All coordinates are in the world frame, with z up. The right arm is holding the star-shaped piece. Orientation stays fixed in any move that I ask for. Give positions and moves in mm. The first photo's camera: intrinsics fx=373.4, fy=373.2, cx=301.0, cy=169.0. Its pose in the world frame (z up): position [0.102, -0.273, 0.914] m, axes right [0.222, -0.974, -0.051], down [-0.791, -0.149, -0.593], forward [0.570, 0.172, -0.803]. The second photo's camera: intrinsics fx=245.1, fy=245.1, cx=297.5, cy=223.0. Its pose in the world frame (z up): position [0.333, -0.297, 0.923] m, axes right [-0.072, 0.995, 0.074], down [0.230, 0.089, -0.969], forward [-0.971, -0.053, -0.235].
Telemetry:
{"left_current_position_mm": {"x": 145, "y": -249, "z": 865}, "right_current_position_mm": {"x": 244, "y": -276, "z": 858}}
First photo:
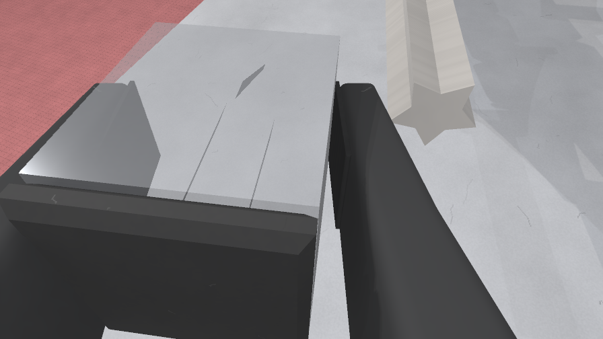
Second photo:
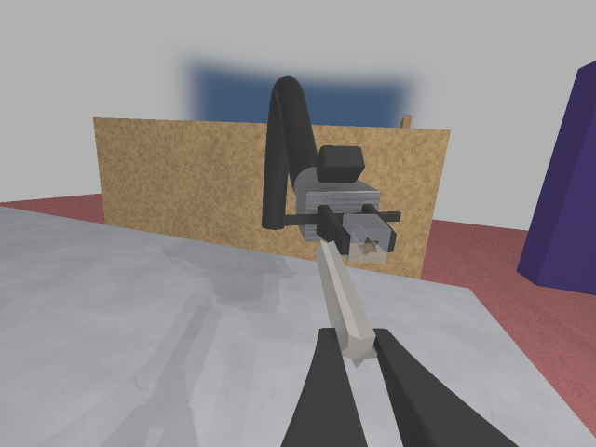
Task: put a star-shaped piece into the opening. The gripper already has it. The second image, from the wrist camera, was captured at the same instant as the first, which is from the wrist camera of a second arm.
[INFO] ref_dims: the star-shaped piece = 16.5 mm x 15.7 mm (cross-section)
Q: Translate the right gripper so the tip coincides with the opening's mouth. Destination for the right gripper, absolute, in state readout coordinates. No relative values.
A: {"x": 238, "y": -243, "z": 861}
